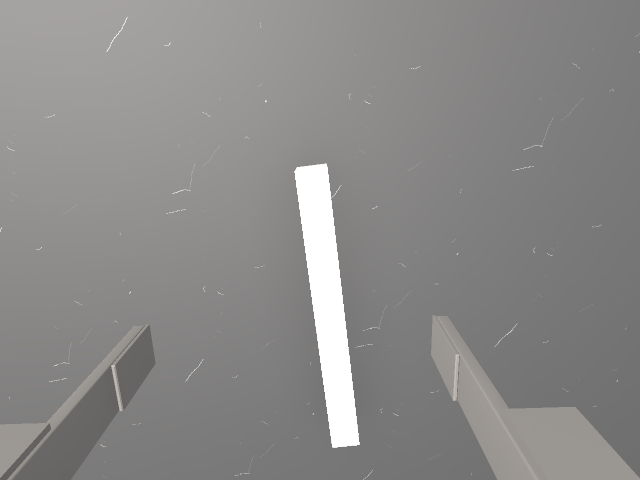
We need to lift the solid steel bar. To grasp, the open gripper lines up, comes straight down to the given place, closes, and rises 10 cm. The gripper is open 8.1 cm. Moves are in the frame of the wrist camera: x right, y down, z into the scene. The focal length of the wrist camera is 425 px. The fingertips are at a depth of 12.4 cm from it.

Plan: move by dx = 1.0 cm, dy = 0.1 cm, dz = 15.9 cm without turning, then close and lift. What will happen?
It's held firmly, and lifts cleanly.
